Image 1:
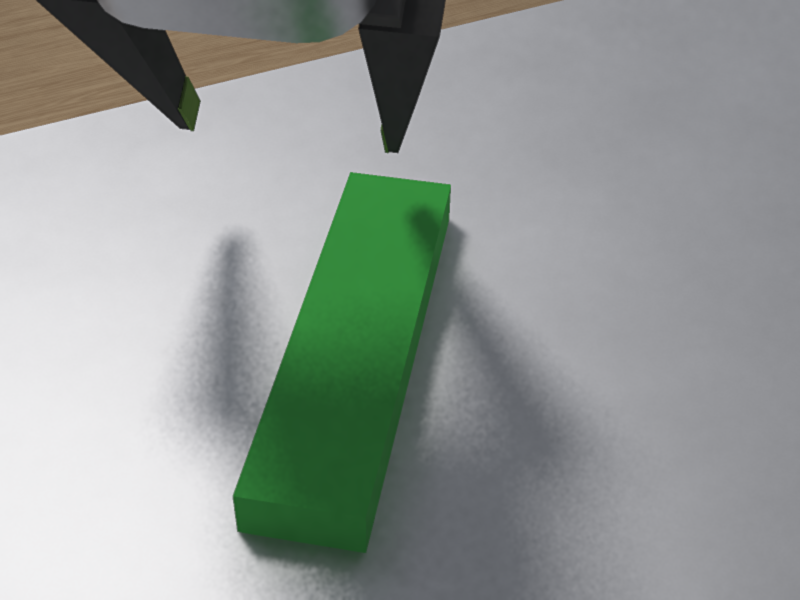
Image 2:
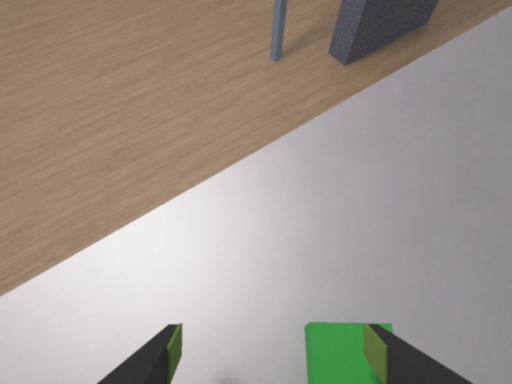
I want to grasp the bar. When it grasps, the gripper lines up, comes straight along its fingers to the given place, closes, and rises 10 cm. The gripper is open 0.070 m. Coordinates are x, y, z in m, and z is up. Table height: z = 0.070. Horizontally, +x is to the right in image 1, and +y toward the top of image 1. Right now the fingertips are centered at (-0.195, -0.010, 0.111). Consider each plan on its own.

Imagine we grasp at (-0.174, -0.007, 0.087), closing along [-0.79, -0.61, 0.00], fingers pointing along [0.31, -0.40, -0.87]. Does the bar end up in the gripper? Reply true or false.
false

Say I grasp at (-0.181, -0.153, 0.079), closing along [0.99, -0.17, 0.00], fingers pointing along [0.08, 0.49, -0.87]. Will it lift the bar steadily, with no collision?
Yes.

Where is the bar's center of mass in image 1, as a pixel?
(357, 337)

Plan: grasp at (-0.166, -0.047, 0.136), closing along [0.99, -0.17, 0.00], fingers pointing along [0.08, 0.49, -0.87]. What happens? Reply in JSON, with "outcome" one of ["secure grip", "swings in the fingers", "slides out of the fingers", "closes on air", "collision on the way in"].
{"outcome": "closes on air"}

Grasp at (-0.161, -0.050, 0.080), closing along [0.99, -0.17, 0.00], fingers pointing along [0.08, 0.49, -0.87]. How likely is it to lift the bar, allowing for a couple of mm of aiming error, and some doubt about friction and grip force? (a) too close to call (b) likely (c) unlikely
b

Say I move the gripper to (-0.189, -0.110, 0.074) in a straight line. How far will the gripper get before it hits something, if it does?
About 0.060 m

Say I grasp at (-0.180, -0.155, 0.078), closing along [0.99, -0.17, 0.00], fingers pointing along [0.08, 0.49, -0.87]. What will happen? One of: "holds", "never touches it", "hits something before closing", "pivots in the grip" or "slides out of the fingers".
holds

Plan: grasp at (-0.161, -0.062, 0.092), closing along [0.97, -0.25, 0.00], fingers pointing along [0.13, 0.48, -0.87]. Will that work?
No

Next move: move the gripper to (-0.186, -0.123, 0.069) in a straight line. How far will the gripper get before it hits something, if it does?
About 0.061 m

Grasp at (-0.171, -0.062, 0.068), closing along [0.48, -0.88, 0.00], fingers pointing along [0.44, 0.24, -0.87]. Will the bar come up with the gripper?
No

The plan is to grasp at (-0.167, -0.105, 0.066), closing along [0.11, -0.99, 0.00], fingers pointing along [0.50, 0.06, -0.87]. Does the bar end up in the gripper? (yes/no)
no

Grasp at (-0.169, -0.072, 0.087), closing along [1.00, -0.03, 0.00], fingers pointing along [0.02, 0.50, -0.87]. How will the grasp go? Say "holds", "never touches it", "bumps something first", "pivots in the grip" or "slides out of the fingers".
holds

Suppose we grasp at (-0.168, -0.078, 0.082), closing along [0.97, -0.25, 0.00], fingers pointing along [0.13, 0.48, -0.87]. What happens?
It's held firmly, and lifts cleanly.
